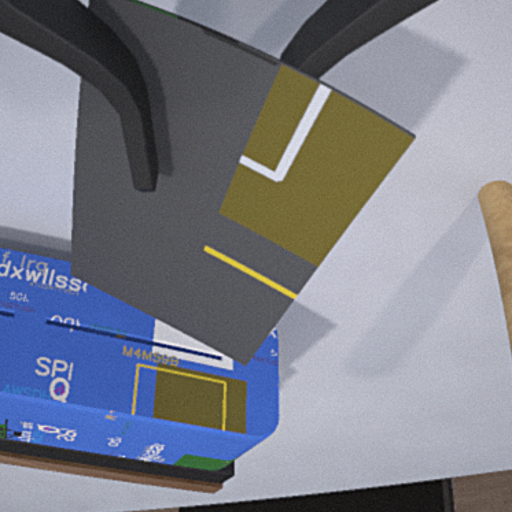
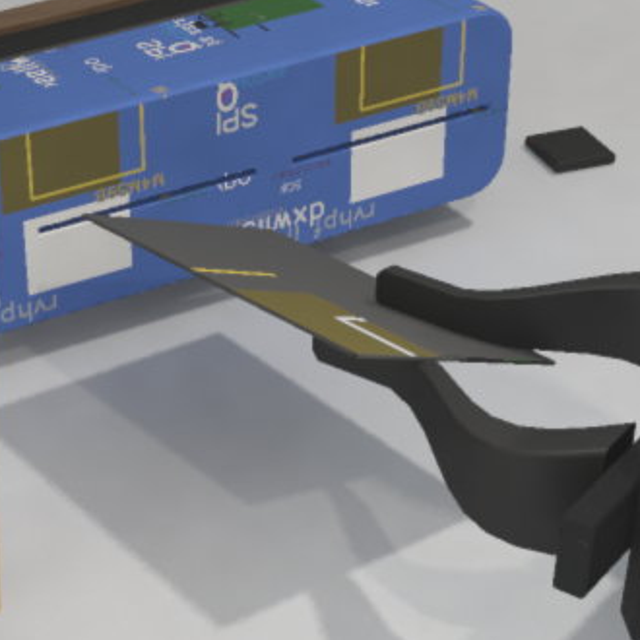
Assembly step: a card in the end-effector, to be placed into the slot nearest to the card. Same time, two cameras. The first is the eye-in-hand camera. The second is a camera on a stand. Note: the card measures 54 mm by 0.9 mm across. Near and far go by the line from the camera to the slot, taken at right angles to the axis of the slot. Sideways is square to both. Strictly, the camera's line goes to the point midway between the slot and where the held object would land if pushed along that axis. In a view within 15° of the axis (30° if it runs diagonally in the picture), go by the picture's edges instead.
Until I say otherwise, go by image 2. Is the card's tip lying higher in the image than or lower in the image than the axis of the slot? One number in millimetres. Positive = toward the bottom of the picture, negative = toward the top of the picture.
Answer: -0.6

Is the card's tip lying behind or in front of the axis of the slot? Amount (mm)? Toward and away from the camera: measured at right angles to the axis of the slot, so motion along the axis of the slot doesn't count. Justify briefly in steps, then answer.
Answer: Image 2: leading end at [180, 223], slot at [149, 201]
Image 1: leading end at [157, 318], slot at [137, 339]
Let g be the gap along the axis, d the offset away from image 2's camera, and s the offset downward in image 2
s ≈ -0.6 mm
In image 2 it looks 8.2 mm out along the axis: 0.61 g + 0.79 d = 8.2
In image 1 it looks 2.1 mm across the axis (right is positive): -0.87 d + 0.49 s = 2.1
Solving: g = 17.0 mm, d = -2.8 mm
So: 2.8 mm in front

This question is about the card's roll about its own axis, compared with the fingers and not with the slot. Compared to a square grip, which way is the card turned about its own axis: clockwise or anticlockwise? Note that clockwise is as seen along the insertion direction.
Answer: Clockwise

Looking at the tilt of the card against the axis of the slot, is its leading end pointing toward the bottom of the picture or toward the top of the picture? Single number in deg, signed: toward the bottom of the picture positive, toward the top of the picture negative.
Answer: 9

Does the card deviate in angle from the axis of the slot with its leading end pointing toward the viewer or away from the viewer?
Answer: Toward

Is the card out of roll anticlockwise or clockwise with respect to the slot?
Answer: Clockwise

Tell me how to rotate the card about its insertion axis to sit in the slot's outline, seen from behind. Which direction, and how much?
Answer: Counterclockwise, 22 degrees
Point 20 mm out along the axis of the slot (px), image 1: [156, 304]
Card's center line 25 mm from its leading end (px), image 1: [173, 267]
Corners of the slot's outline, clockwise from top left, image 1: [49, 319], [219, 355], [219, 359], [48, 323]
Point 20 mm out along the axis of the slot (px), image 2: [192, 237]
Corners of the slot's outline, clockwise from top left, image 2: [42, 227], [252, 169], [252, 176], [42, 234]
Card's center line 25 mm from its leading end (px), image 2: [253, 259]
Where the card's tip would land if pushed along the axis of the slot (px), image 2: [143, 193]
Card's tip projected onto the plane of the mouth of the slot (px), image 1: [140, 347]

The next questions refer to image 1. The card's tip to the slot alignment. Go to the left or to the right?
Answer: Left

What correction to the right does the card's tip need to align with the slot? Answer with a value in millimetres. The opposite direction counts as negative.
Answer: -2.1
